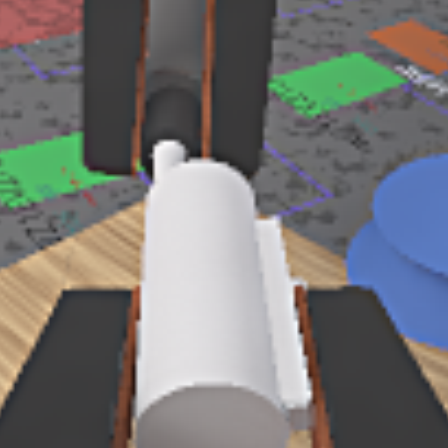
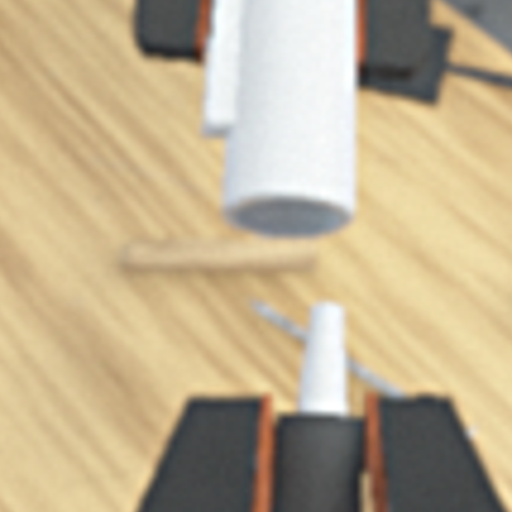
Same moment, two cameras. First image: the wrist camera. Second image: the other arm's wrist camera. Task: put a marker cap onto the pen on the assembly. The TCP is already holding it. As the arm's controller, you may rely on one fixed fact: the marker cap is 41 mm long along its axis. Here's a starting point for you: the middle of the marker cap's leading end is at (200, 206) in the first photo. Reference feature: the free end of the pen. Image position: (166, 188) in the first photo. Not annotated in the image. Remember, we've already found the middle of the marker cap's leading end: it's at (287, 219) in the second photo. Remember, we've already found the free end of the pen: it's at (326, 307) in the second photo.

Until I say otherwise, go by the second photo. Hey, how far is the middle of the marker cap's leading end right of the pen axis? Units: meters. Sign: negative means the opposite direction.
-0.004
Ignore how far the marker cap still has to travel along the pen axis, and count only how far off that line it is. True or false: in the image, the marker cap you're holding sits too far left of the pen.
True
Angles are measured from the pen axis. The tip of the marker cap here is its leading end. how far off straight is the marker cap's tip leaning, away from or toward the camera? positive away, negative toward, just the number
-3°
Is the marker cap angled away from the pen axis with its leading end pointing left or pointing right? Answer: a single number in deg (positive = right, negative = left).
2
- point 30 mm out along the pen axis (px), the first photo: (155, 314)
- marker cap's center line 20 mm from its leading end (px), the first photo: (204, 302)
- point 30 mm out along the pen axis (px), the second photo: (339, 26)
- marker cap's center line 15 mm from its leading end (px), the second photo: (292, 81)
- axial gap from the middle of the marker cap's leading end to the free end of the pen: 0.008 m
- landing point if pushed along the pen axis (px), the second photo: (282, 301)
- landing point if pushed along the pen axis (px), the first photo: (200, 178)
